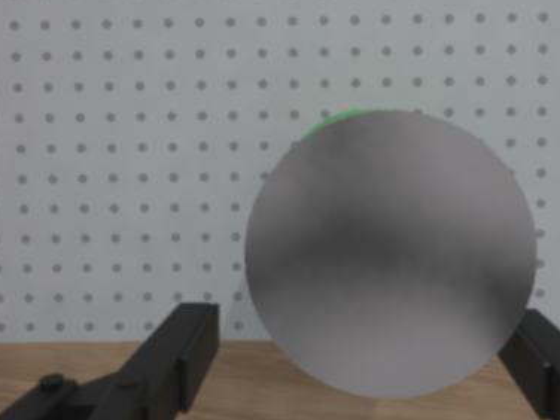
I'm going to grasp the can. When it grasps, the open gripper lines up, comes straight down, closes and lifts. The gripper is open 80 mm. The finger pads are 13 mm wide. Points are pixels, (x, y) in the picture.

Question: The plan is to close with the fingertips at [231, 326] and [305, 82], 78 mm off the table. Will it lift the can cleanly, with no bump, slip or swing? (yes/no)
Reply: no
